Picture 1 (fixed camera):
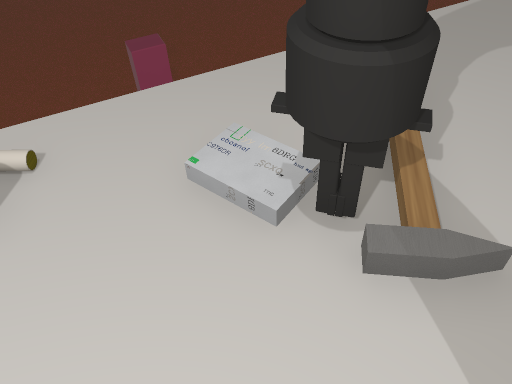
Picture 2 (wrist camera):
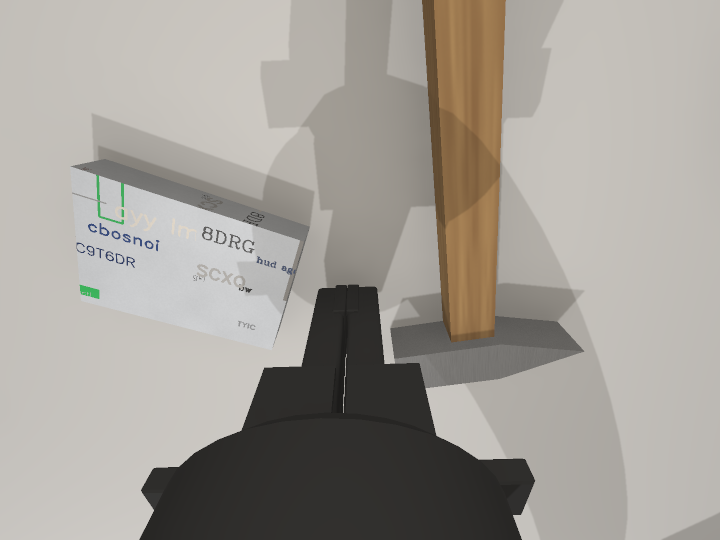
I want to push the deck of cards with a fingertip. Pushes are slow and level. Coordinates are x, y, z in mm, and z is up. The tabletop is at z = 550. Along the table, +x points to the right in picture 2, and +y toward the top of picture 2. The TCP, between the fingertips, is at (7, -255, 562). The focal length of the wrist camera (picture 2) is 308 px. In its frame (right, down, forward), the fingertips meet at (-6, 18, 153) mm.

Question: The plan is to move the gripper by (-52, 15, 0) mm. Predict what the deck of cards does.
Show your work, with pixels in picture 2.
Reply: The push goes from (348, 305) to (238, 279).
In picture 2, it goes mostly left.
The center of mass is at (196, 263). Projected to the push's height, it's at (193, 266).
The push's line passes through the center of mass.
Pushing left, through the center of mass, slides it with almost no turn.
Answer: It slides along with almost no turn.

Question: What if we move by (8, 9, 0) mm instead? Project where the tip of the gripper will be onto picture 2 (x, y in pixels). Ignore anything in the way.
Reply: (364, 289)

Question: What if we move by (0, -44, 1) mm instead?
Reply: (350, 371)
